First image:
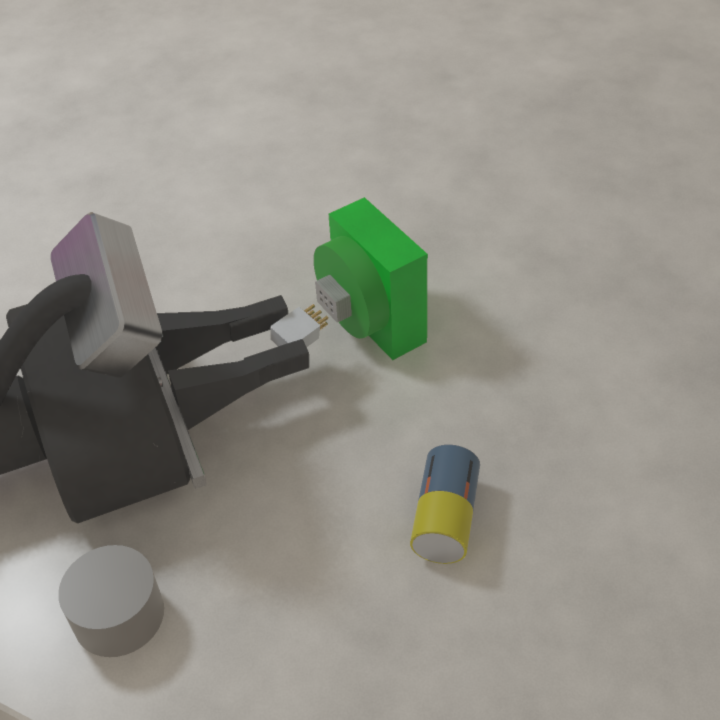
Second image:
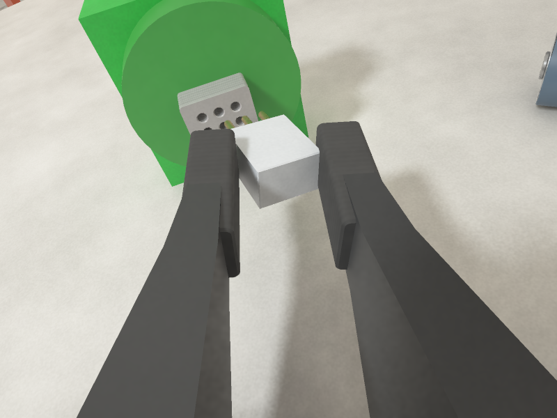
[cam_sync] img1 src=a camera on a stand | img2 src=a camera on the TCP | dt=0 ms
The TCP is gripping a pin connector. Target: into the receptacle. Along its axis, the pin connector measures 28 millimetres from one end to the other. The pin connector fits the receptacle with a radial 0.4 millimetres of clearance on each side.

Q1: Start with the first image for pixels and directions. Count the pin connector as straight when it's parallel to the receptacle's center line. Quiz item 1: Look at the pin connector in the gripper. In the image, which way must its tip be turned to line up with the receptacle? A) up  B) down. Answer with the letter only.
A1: B

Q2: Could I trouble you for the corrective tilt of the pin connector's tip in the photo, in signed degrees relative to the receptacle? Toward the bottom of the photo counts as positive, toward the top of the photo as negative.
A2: +8°

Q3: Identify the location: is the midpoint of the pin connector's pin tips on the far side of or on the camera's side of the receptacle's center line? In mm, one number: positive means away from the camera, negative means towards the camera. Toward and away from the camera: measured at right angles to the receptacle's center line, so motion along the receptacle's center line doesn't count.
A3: -3.8

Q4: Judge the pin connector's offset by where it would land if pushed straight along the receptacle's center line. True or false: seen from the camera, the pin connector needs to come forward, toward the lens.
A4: False

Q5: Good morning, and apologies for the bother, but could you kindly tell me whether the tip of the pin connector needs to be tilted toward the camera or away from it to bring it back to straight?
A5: Toward

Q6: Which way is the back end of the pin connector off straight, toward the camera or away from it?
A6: Toward the camera, by 7°.

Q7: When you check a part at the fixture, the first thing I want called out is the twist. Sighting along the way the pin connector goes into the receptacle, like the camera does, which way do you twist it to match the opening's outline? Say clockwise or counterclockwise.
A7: counterclockwise

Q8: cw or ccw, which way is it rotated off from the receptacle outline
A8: cw

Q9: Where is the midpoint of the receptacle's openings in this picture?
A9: x=326, y=302

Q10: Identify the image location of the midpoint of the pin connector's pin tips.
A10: x=320, y=314

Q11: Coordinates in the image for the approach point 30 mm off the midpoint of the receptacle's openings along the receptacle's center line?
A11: x=277, y=326

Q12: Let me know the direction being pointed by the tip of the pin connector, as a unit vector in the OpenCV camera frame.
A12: [0.71, -0.54, 0.45]

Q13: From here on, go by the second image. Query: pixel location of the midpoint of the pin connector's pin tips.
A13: x=245, y=126

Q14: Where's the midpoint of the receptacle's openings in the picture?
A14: x=221, y=119

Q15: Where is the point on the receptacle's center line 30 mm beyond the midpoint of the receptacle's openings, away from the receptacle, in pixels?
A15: x=241, y=183

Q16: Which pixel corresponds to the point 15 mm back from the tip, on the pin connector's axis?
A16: x=267, y=153

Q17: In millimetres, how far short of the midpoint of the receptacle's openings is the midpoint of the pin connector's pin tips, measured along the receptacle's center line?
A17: 7.4 mm

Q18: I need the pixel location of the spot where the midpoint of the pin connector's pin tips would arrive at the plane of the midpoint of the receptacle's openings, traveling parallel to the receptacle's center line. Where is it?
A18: x=240, y=113

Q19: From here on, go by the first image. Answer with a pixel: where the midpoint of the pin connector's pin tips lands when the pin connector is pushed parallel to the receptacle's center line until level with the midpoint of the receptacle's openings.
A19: x=332, y=308
